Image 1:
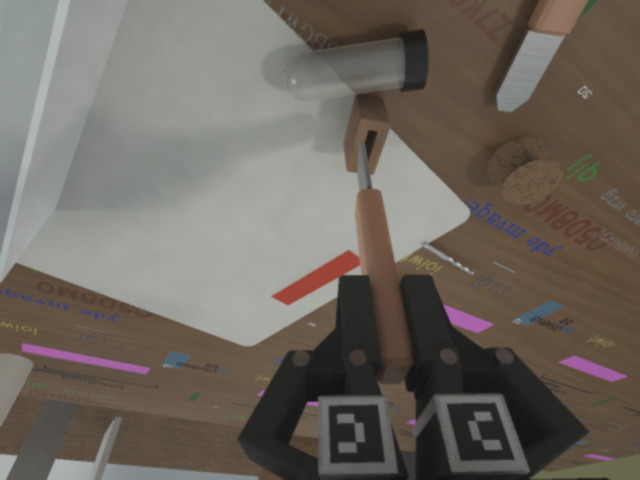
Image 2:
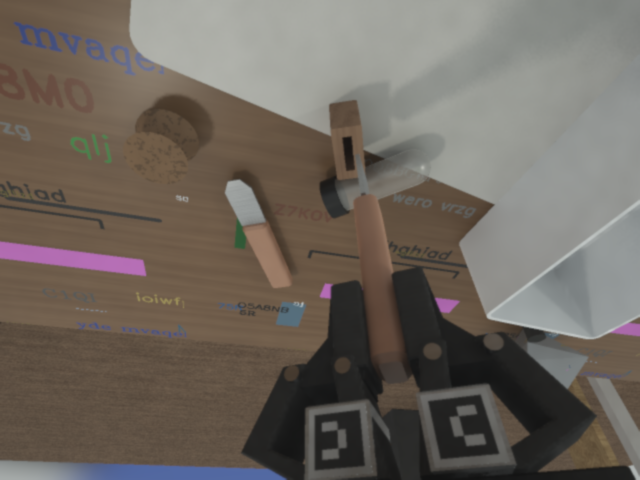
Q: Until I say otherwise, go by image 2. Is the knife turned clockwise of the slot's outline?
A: No.

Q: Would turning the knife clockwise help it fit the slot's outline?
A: Yes.

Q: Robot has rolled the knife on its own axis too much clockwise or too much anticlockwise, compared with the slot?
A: anticlockwise

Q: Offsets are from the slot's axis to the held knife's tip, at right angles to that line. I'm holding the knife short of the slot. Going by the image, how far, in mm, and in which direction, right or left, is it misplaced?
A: 5 mm, right

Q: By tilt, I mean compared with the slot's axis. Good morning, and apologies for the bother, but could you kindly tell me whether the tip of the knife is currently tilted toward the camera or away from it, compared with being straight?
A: Away

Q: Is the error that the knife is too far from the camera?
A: Yes

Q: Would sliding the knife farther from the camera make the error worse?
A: Yes

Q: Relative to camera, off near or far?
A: Far
